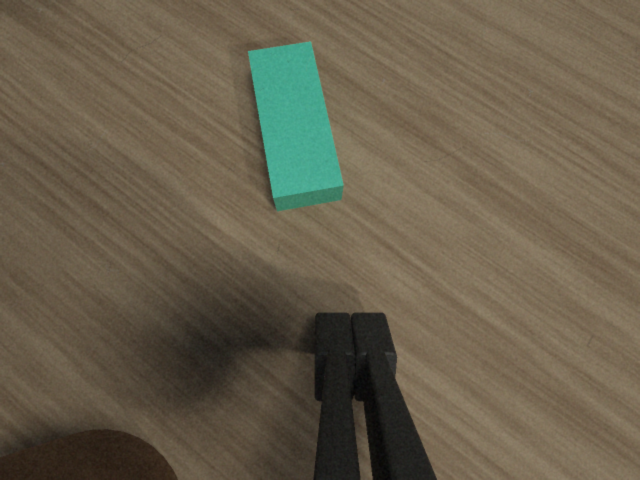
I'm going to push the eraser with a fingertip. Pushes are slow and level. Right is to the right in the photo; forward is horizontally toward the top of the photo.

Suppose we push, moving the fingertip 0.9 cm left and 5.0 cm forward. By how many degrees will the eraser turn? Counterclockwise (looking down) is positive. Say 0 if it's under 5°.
0

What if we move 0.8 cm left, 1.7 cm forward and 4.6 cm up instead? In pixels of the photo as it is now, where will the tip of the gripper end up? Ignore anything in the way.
[329, 242]
